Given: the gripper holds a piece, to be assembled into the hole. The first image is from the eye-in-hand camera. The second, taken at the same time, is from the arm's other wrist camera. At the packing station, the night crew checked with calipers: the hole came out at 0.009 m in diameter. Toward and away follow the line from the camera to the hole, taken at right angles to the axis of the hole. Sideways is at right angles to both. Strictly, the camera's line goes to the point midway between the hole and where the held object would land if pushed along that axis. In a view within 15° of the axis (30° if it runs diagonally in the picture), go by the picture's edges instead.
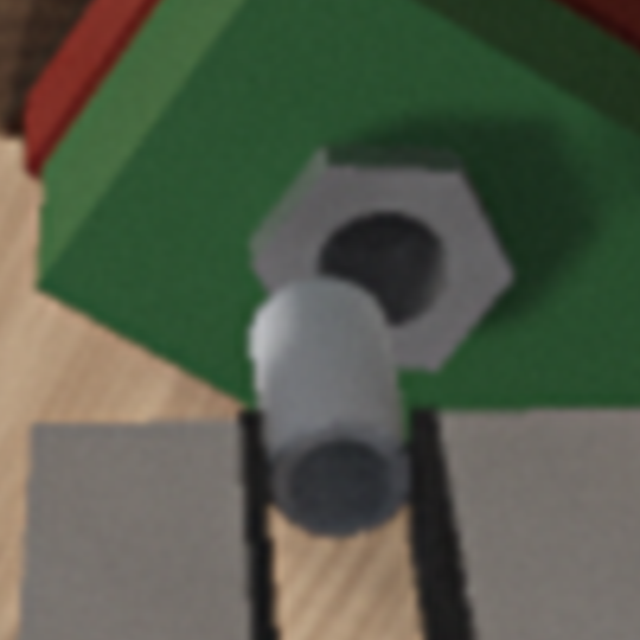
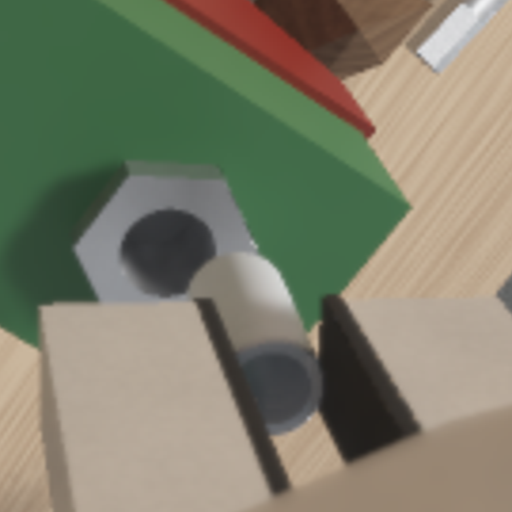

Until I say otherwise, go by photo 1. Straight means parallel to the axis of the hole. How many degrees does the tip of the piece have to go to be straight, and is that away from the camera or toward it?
2.2°, away from the camera

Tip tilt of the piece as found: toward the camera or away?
As found, the tip is tilted 2.2° toward the camera.
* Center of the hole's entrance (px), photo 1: (383, 270)
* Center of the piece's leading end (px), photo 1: (319, 336)
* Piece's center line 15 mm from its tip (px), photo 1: (340, 478)
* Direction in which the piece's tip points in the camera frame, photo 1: [-0.03, -0.44, 0.90]
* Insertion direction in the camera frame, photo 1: [-0.02, -0.40, 0.91]
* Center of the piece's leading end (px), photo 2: (236, 297)
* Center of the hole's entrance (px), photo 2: (167, 253)
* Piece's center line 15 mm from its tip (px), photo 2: (270, 386)
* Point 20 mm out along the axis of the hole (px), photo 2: (205, 370)
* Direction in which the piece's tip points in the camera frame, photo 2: [-0.02, -0.27, 0.96]
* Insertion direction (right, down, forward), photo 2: [-0.04, -0.31, 0.95]
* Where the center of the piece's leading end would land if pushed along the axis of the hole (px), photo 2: (218, 253)
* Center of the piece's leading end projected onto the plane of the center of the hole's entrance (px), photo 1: (312, 271)

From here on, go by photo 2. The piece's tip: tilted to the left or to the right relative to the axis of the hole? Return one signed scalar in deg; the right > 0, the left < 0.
0.2
